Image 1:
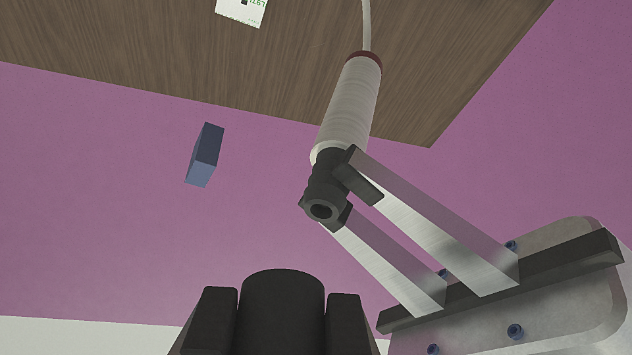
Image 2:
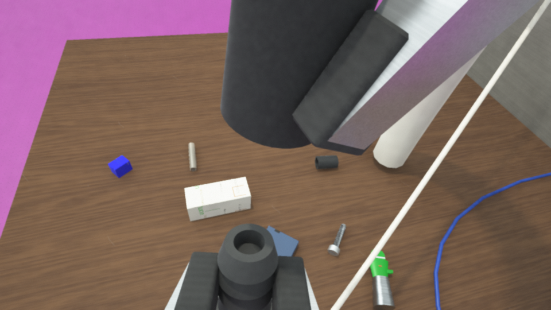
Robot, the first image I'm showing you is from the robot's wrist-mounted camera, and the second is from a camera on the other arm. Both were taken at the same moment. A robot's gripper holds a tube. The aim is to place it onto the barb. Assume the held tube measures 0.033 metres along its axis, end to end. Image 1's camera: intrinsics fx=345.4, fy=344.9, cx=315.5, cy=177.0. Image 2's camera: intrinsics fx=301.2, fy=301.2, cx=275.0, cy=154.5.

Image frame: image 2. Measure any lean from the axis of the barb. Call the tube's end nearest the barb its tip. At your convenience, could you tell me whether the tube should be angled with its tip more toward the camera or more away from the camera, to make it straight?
Toward
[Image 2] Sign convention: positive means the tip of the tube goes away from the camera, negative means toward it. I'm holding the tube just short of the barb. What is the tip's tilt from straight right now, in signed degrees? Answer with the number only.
11
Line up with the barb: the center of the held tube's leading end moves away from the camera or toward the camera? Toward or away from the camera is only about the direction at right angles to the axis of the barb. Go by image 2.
toward
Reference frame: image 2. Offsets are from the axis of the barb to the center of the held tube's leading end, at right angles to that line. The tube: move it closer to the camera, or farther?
Closer
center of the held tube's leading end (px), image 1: (283, 289)
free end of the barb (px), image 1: (321, 211)
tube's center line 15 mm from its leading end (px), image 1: (278, 351)
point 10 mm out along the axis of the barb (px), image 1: (314, 235)
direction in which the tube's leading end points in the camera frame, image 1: [0.01, -0.71, 0.70]
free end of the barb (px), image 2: (249, 241)
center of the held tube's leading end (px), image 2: (273, 113)
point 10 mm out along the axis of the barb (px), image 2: (251, 210)
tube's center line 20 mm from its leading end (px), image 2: (300, 10)
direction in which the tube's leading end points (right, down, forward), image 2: [-0.21, 0.71, 0.68]
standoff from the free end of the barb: 31.8 mm
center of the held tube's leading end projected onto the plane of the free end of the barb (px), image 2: (262, 226)
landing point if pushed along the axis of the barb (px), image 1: (312, 199)
